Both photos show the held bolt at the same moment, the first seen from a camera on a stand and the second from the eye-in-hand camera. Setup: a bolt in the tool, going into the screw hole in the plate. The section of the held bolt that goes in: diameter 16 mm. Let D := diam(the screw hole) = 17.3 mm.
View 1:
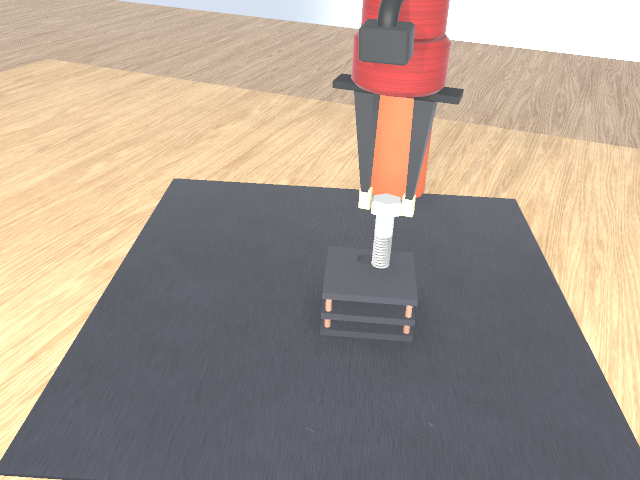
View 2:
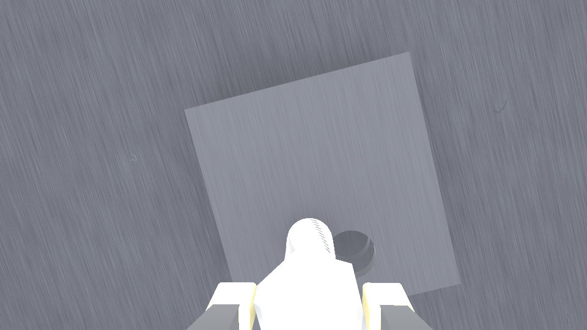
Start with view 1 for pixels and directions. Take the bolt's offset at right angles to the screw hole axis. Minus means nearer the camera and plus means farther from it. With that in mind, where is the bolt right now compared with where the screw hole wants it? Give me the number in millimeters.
-8.4 mm

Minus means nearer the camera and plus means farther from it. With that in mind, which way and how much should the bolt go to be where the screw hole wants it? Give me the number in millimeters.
+8.4 mm

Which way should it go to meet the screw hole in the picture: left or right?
Left

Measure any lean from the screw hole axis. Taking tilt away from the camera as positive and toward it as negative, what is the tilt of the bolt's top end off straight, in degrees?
+2°
